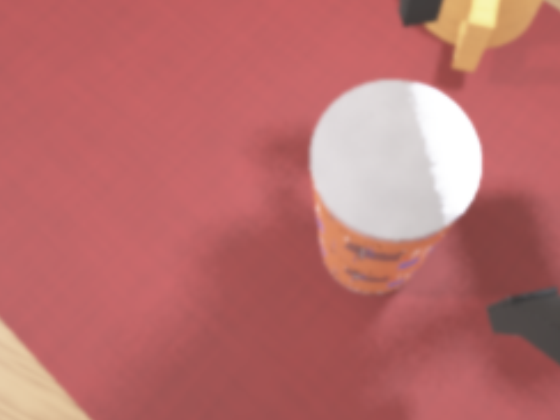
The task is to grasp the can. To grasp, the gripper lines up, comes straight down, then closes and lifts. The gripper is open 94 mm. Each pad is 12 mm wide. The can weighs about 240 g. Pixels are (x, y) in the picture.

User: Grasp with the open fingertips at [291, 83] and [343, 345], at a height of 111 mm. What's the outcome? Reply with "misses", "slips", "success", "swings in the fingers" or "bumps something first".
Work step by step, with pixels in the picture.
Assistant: Way in: clear.
The fingers overlap it by 23 mm from their tips.
They meet a corner or a slope.
That's too steep for friction to hold.
Answer: slips
